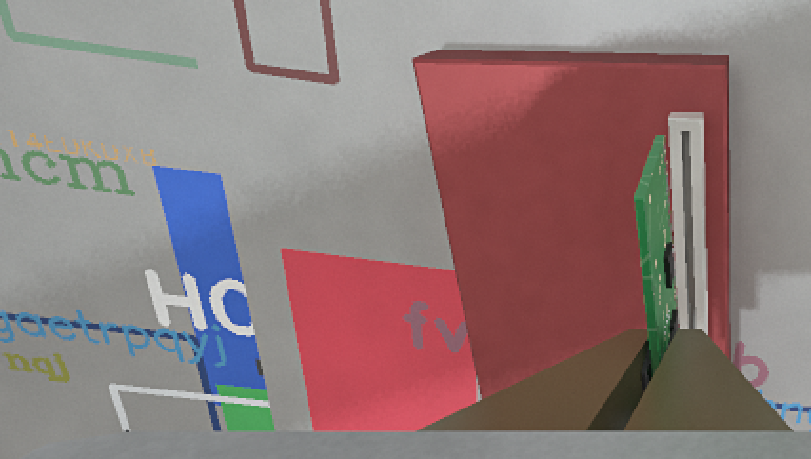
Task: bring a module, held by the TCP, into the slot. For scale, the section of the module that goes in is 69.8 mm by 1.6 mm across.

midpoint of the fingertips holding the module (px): (667, 353)
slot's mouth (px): (690, 268)
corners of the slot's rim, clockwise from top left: (681, 135), (689, 135), (697, 379), (690, 379)
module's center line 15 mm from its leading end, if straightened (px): (665, 338)

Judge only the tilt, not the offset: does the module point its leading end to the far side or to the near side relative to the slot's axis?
near side

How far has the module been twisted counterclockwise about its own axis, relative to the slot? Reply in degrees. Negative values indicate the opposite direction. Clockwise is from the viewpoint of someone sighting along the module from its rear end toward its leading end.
1
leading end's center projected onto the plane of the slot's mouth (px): (689, 236)

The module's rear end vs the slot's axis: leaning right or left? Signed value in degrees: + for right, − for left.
2
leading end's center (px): (673, 302)
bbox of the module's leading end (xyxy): [656, 142, 687, 429]
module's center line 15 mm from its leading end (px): (667, 341)

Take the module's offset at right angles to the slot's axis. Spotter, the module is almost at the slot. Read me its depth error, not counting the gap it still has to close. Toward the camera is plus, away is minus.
+8.5 mm

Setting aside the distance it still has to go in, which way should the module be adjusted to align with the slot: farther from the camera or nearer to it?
Farther
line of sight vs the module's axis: 30 degrees
